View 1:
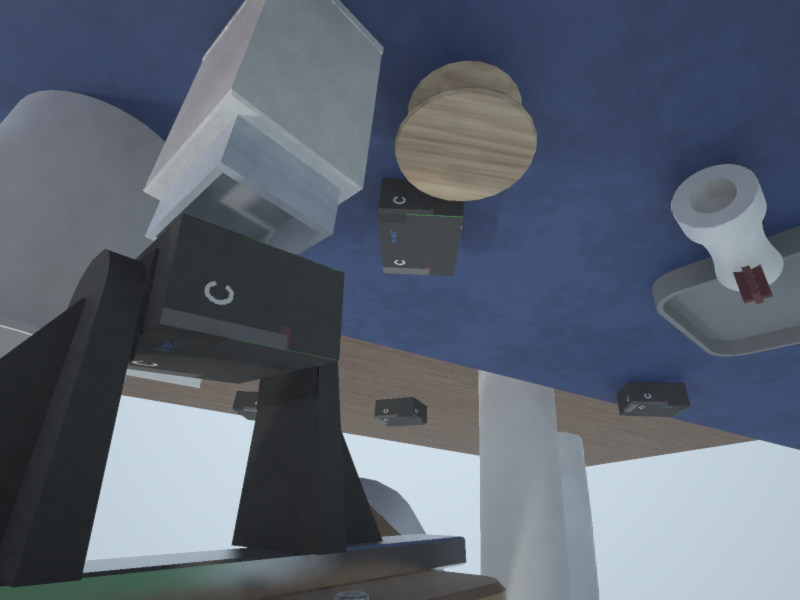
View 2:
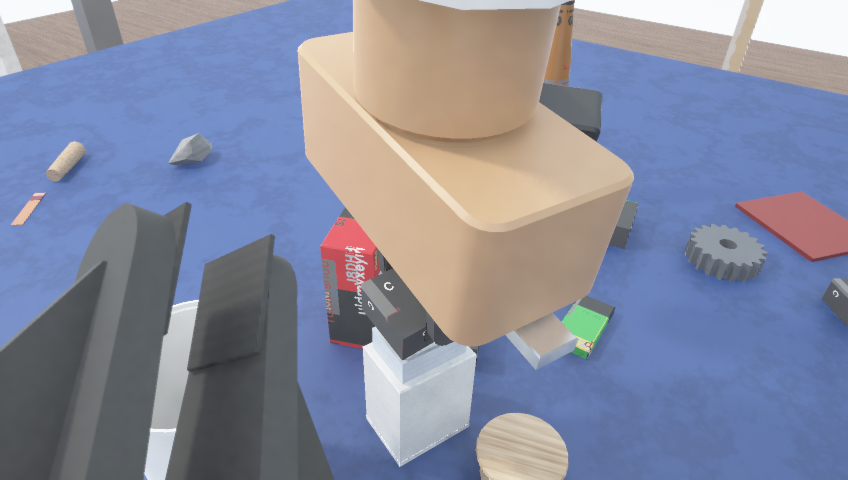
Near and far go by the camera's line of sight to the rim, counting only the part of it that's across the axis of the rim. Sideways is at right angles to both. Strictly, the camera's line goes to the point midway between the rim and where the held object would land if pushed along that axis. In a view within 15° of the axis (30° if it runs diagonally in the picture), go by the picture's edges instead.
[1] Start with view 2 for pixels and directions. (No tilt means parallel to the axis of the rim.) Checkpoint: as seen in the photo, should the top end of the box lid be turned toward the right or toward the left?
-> left

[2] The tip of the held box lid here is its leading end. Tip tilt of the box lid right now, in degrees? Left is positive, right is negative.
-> +2°

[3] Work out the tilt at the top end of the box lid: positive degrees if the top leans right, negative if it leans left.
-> +2°

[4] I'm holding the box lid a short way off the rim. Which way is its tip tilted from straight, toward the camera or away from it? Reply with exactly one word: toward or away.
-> away

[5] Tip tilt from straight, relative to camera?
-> 10° away from the camera.

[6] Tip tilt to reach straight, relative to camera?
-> 10° toward the camera.

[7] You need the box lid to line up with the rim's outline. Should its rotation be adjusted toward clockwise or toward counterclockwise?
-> It should be adjusted toward clockwise.

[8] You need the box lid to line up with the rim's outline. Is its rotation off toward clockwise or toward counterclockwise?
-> It's off toward counterclockwise.

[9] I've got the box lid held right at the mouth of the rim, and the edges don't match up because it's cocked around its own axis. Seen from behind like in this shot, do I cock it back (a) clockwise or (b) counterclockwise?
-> a

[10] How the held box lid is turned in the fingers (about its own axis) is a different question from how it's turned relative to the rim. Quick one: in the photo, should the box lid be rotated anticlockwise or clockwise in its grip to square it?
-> It should be rotated clockwise in its grip.

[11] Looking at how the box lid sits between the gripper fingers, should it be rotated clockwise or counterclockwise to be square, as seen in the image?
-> Clockwise

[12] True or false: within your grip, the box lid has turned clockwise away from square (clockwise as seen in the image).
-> False
